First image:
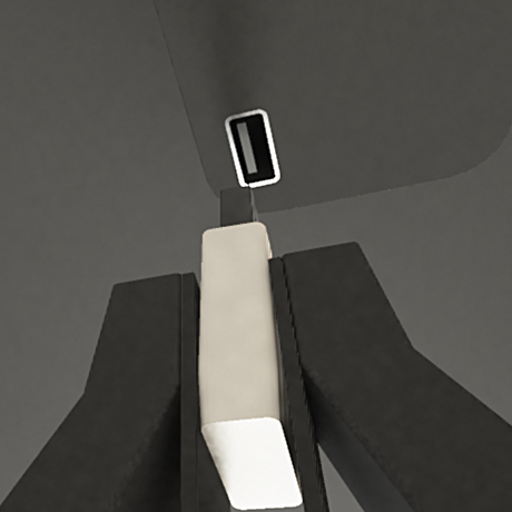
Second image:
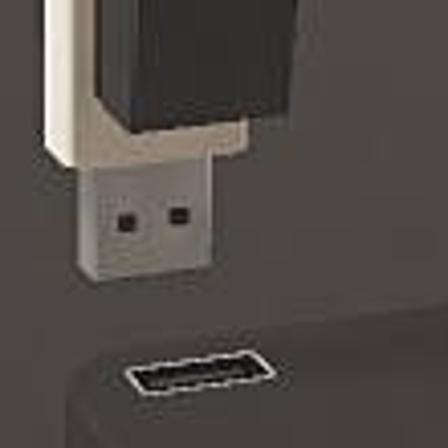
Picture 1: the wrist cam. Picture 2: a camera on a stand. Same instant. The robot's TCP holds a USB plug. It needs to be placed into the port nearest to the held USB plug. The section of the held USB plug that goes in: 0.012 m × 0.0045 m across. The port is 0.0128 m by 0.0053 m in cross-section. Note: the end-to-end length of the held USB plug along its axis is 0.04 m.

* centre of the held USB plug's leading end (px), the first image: (242, 217)
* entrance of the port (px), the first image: (253, 150)
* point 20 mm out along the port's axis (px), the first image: (265, 232)
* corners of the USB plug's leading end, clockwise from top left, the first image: (219, 188), (250, 183), (264, 243), (236, 248)
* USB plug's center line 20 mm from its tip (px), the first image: (247, 317)
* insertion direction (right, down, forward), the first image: [0.04, -0.63, 0.78]
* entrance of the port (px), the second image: (200, 373)
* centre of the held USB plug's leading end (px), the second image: (145, 268)
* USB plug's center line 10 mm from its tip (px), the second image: (145, 170)
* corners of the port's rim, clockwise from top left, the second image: (128, 371), (251, 354), (271, 375), (147, 393)
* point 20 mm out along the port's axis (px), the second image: (204, 180)
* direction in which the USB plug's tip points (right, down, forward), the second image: [-0.01, 0.98, 0.19]
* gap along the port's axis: 10 mm
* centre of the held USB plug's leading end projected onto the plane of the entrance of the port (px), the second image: (143, 366)
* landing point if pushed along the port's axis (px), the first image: (238, 177)
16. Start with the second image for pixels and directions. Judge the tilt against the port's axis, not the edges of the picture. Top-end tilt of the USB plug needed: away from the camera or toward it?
The top end needs tilting 2° toward the camera.
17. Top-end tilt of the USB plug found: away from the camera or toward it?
The top end is tilted 2° away from the camera.
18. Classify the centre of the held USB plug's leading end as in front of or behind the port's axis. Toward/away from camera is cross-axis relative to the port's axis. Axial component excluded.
behind
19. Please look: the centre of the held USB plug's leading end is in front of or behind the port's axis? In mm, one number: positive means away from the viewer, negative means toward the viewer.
1
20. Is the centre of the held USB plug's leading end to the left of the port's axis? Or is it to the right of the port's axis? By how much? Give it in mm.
5 mm left
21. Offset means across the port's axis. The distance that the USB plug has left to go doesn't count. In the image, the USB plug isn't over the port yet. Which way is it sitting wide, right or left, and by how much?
Left, 5 mm
